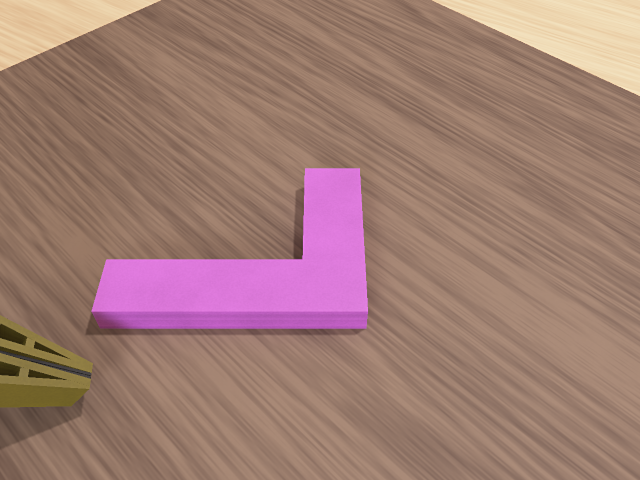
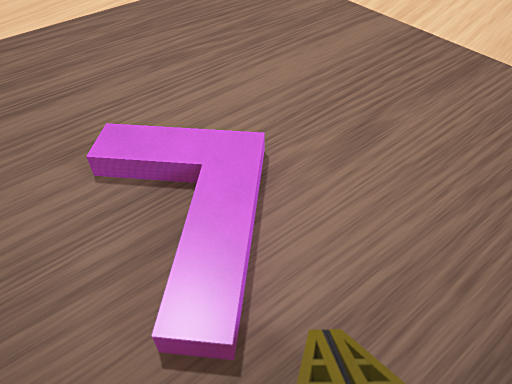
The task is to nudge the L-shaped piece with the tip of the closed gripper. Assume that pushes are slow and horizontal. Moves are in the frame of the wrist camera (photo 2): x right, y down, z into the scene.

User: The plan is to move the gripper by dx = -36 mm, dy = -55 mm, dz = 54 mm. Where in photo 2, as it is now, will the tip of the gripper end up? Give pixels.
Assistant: (227, 186)

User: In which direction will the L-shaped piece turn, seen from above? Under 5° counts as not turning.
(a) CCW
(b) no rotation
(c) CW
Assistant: b

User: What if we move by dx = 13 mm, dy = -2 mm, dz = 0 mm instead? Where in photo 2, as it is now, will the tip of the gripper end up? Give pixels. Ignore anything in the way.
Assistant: (363, 344)

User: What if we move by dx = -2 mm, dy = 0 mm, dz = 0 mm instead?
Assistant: (317, 351)
